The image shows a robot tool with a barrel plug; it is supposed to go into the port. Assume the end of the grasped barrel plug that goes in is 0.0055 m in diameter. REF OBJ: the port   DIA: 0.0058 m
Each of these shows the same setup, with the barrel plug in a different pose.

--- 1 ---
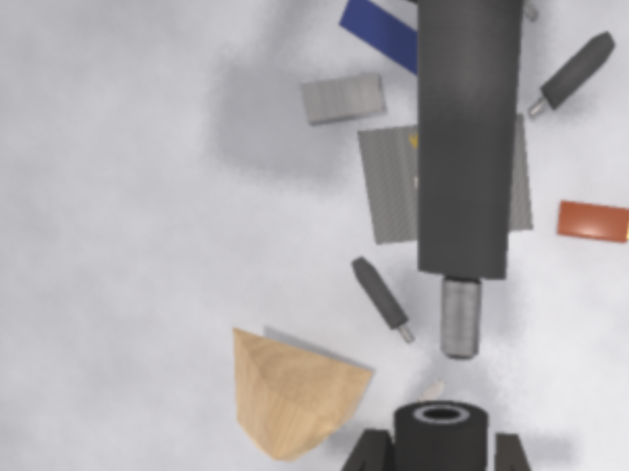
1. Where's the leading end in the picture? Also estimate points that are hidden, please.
[459, 357]
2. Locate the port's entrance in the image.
[441, 414]
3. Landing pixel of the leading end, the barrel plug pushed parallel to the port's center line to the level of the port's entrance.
[459, 418]

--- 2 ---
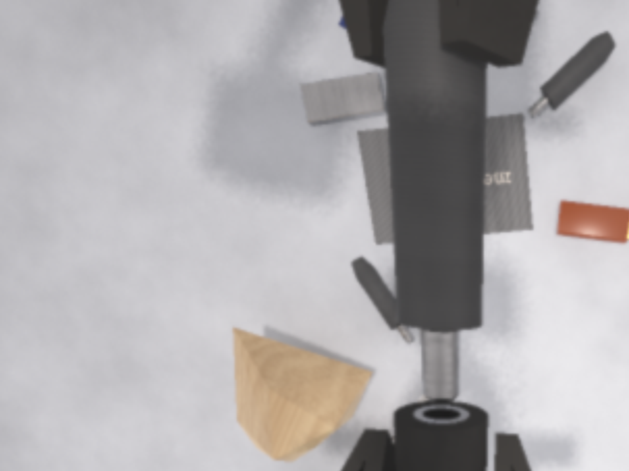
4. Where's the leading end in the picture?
[441, 398]
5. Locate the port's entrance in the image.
[441, 414]
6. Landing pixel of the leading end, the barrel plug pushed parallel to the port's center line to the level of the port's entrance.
[441, 414]

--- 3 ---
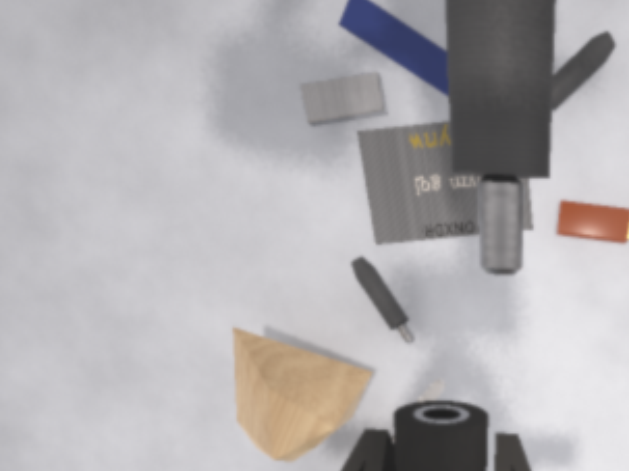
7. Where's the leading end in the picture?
[501, 273]
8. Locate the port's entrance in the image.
[441, 414]
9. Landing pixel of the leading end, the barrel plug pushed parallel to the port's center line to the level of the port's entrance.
[496, 425]

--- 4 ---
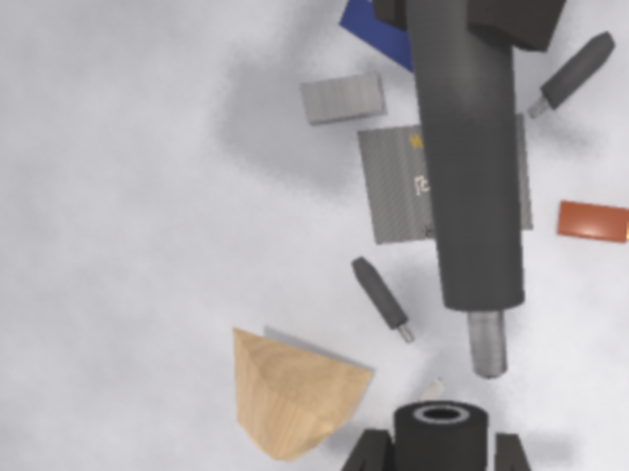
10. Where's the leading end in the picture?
[490, 374]
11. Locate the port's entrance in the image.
[441, 414]
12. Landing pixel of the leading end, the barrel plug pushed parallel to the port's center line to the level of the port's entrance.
[489, 408]

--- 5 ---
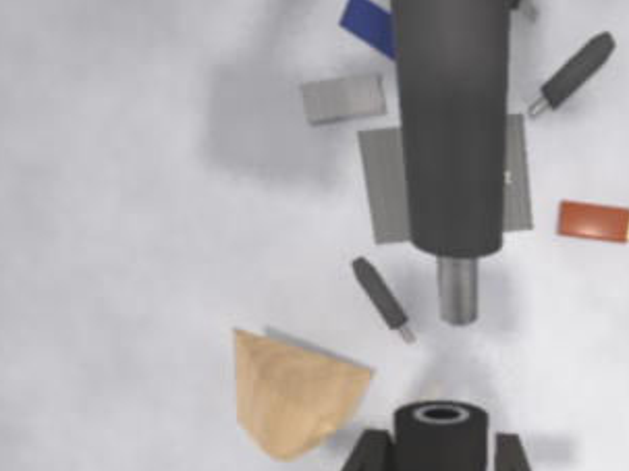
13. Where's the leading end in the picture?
[459, 320]
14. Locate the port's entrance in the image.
[441, 414]
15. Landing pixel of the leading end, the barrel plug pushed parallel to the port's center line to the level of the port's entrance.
[459, 413]

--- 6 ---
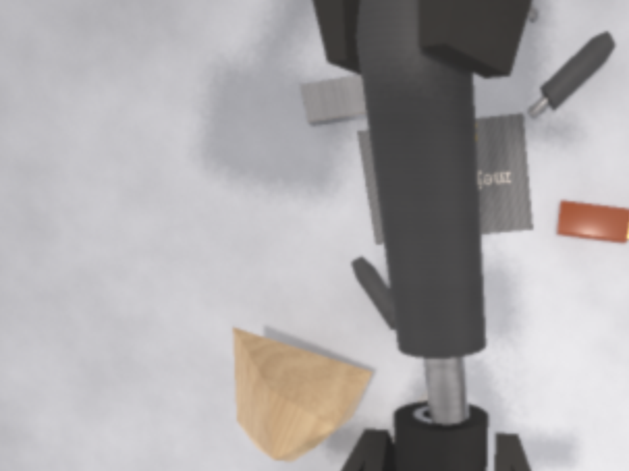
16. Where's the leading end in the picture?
[449, 421]
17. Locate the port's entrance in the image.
[441, 414]
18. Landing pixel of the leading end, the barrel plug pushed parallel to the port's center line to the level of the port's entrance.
[449, 423]

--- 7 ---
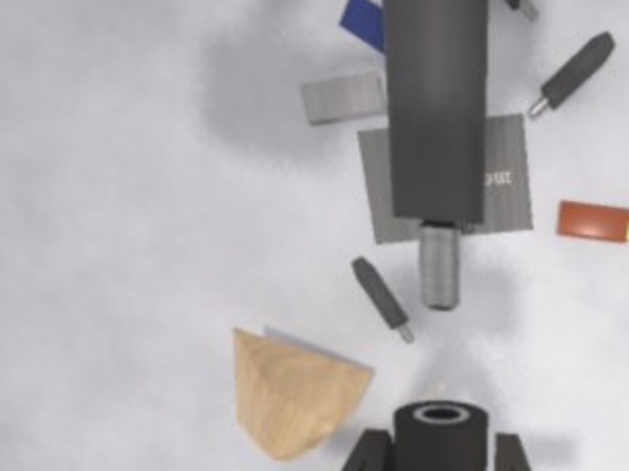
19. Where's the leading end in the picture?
[440, 308]
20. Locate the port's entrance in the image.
[441, 414]
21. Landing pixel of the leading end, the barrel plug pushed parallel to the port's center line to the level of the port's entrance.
[441, 414]

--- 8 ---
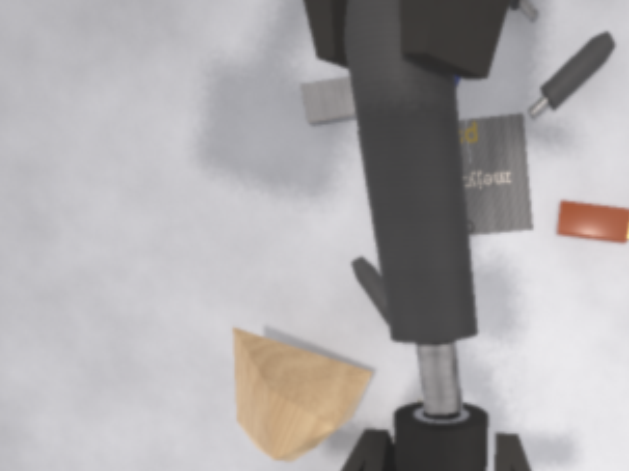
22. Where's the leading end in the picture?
[444, 414]
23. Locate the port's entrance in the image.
[441, 414]
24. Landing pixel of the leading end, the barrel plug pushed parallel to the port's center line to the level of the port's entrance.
[444, 422]
